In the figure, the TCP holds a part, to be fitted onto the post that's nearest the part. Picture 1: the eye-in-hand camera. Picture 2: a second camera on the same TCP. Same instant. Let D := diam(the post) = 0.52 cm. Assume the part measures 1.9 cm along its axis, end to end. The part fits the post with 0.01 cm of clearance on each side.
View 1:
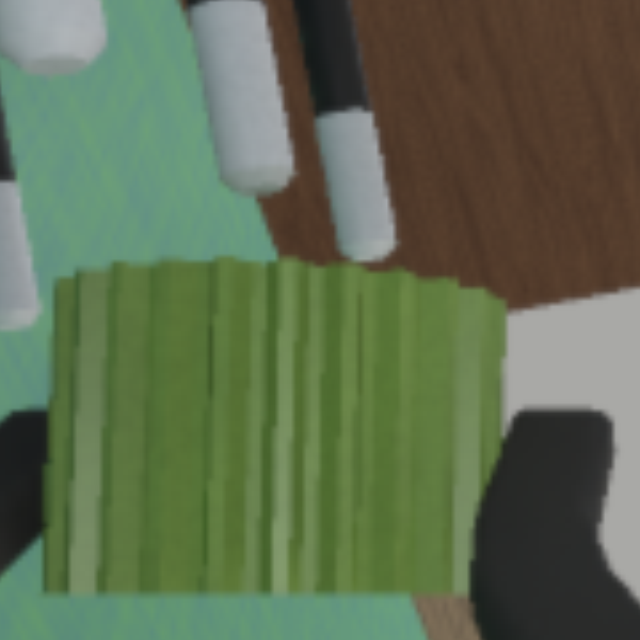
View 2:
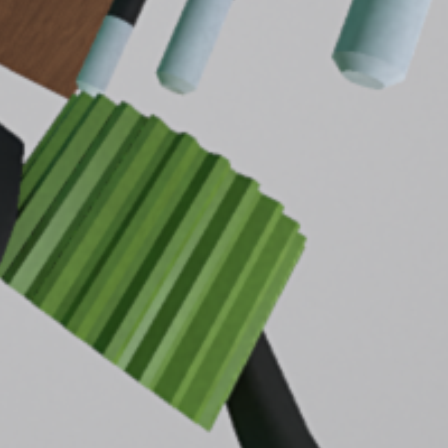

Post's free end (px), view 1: (260, 190)
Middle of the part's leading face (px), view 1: (288, 300)
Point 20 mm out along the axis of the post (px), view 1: (312, 467)
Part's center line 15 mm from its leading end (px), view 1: (282, 524)
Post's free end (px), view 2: (172, 89)
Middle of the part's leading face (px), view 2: (180, 172)
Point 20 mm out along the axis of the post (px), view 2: (104, 249)
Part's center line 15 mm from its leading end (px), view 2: (105, 295)
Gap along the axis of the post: 9 mm
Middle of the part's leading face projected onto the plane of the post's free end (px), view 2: (210, 96)
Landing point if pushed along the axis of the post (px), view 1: (263, 168)

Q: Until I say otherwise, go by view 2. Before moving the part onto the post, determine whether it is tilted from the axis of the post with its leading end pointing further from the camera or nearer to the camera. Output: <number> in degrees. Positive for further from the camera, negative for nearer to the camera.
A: 8

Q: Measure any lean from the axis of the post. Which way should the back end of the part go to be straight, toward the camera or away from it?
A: Away from the camera, by 8°.

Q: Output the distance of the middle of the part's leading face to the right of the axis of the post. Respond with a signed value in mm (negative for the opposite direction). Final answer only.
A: 4

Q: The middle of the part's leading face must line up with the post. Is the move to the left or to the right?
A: Left

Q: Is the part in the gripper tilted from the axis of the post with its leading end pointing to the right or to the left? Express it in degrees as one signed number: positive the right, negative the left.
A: 9

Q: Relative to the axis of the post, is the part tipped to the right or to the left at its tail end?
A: Left

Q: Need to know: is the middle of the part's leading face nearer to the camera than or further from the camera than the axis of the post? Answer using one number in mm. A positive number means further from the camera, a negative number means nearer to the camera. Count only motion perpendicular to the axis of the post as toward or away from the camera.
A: -5

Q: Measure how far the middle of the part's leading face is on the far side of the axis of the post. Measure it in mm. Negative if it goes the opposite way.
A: -5
